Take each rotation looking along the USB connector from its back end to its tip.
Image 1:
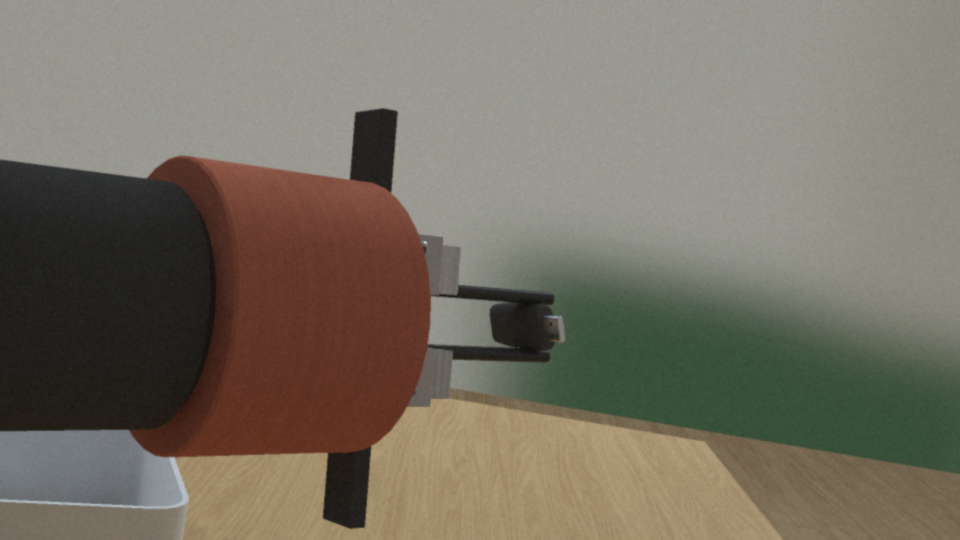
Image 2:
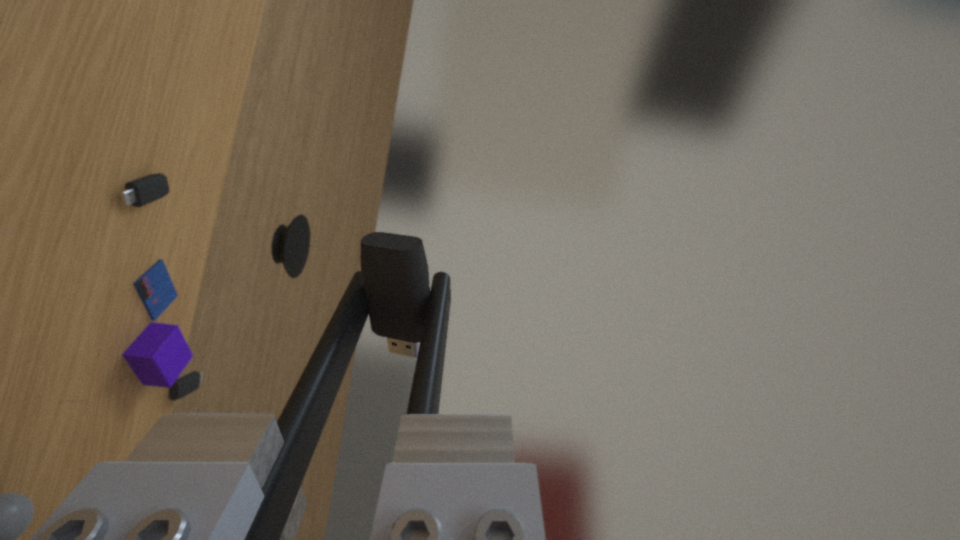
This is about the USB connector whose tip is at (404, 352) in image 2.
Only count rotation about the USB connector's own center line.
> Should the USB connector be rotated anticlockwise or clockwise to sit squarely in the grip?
anticlockwise

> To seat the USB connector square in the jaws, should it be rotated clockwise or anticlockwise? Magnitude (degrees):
anticlockwise, 16°
